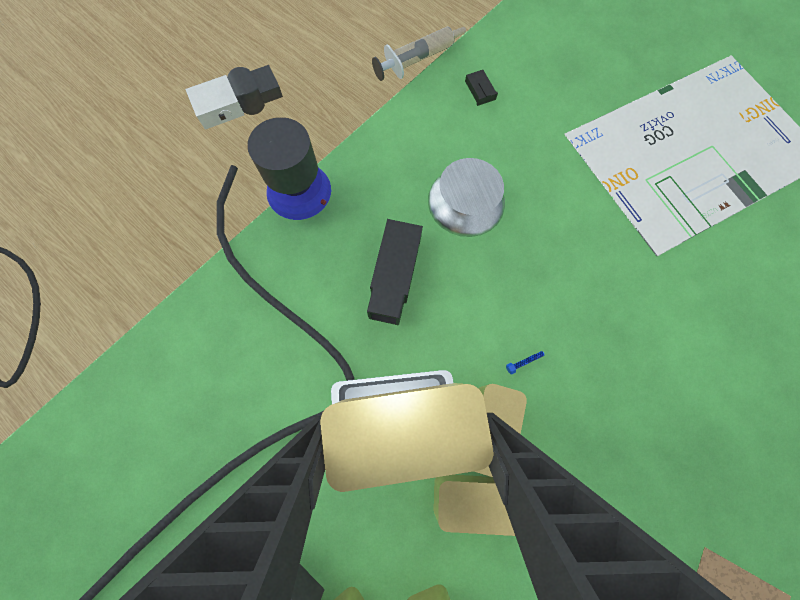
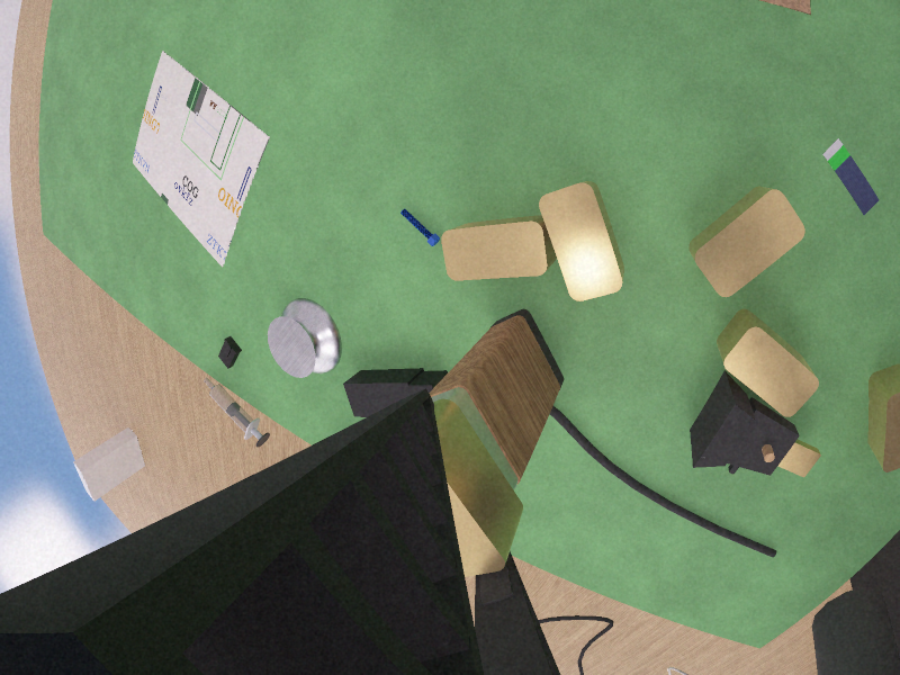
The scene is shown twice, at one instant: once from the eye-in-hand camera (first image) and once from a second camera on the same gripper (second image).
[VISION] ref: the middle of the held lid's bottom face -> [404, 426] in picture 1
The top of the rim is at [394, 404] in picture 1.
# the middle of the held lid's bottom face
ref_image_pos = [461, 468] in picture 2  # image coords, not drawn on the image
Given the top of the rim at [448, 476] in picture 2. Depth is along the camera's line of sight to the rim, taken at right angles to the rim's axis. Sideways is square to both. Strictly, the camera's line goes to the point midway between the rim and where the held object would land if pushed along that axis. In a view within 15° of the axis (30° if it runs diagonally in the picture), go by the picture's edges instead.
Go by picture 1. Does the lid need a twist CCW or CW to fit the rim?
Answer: It needs a 2.0° twist CW.
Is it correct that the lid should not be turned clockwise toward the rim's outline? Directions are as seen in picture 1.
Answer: No
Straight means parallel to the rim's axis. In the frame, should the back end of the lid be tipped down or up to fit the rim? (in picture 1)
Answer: up
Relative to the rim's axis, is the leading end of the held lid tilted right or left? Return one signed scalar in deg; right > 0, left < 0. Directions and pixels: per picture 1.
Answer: 0.3
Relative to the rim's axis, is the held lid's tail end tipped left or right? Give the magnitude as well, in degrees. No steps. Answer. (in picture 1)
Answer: Left, 0.3 degrees
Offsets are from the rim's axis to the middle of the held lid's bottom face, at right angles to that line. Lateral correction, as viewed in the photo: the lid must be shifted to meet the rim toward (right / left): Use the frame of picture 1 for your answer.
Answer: Left
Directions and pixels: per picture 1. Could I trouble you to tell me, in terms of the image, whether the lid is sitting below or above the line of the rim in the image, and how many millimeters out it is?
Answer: Below, 7.7 mm
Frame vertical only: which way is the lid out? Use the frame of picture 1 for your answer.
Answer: Toward the bottom
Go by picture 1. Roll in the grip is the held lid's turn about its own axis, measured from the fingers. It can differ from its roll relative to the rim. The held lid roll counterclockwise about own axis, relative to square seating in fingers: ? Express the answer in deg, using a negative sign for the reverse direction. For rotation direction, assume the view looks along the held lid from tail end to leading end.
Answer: 7.2
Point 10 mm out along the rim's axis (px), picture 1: [394, 404]
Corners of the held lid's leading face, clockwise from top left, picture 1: [332, 401], [465, 381], [478, 451], [340, 473]
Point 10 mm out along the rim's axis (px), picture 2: [436, 493]
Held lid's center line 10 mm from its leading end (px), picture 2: [451, 486]
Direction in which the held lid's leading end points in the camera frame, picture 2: [0.33, -0.35, 0.88]
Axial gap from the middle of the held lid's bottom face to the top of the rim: 1.5 mm
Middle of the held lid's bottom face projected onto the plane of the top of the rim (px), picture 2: [462, 465]
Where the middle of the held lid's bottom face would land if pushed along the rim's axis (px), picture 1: [404, 426]
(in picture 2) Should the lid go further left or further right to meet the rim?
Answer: left
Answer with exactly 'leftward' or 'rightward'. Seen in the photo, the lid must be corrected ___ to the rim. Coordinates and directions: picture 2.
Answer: leftward
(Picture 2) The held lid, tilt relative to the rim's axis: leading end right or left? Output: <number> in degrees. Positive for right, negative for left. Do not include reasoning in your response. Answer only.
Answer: -3.2
